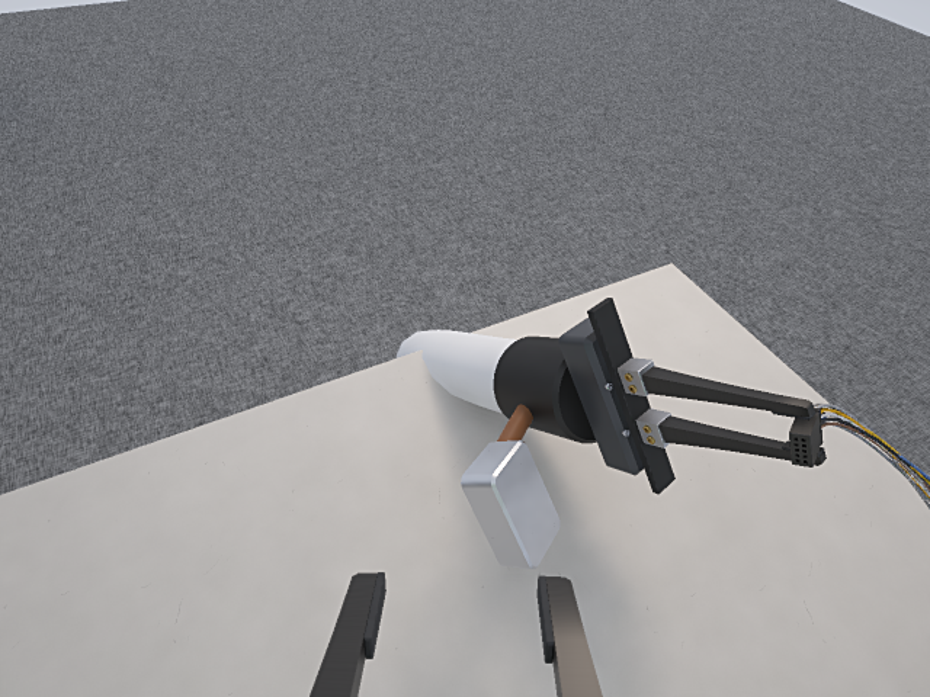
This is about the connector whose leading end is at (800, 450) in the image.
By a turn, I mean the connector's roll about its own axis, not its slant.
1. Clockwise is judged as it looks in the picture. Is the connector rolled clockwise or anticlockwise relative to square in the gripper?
Clockwise

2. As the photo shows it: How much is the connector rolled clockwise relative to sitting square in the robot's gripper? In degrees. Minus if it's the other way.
8

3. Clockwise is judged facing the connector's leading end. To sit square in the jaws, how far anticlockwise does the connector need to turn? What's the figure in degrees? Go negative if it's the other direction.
8
